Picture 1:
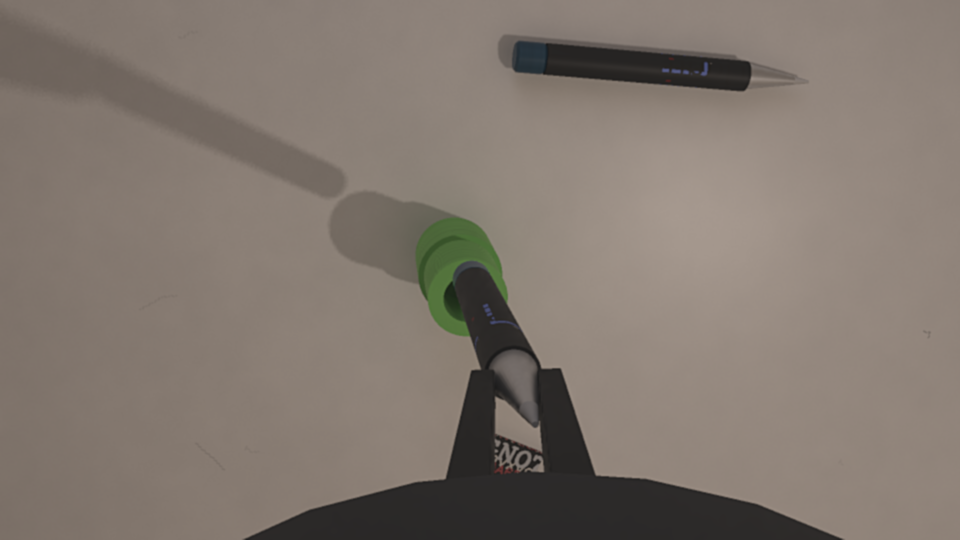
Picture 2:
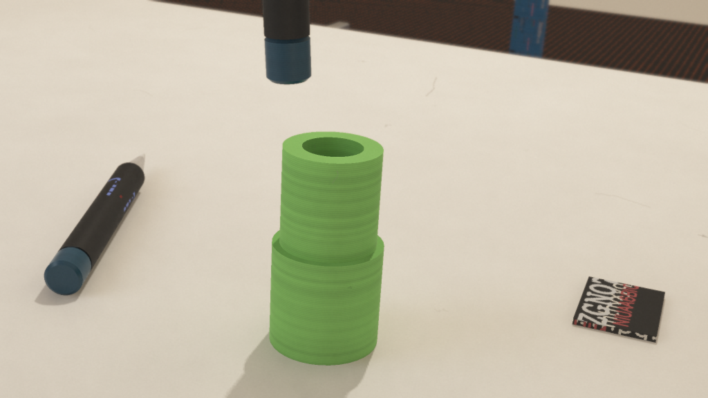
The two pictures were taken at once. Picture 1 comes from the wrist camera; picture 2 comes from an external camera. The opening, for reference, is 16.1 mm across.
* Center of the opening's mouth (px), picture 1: (468, 298)
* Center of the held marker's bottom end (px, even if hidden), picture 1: (471, 278)
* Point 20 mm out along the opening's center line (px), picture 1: (474, 318)
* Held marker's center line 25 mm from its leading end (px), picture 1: (479, 297)
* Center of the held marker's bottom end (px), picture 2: (289, 79)
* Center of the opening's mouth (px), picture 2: (333, 146)
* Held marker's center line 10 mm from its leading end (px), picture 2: (287, 39)
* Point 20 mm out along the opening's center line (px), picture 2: (336, 71)
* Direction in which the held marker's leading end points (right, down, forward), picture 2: [0.01, 0.92, 0.38]
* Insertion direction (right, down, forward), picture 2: [-0.06, 0.93, 0.37]
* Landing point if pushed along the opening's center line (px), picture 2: (286, 146)
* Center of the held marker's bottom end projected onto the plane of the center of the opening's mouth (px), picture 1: (465, 263)

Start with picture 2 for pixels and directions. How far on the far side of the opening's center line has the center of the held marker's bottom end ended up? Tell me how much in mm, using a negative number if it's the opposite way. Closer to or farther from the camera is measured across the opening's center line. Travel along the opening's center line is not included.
-1.3

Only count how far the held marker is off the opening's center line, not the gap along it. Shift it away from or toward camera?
Away

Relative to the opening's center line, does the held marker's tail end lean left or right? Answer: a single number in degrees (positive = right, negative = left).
-4

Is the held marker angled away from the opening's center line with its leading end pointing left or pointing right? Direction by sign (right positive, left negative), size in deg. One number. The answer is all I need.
4

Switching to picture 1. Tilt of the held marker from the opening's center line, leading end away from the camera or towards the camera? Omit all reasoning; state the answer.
Away

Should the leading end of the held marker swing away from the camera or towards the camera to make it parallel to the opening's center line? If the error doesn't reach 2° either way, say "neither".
Towards
